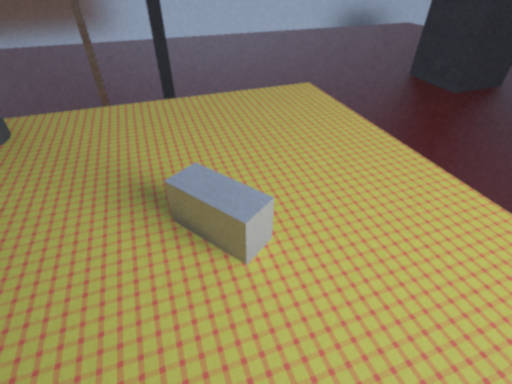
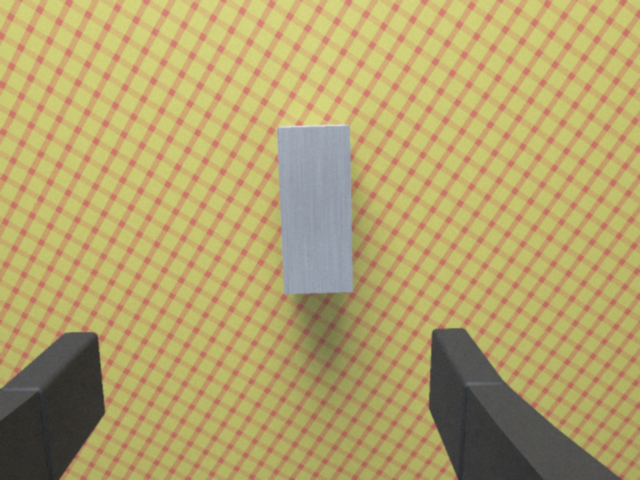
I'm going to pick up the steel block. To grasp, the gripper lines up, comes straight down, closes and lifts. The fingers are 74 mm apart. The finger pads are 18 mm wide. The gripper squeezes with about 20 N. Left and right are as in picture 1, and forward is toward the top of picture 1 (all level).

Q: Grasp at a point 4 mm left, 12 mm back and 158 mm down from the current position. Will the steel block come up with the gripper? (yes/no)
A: yes
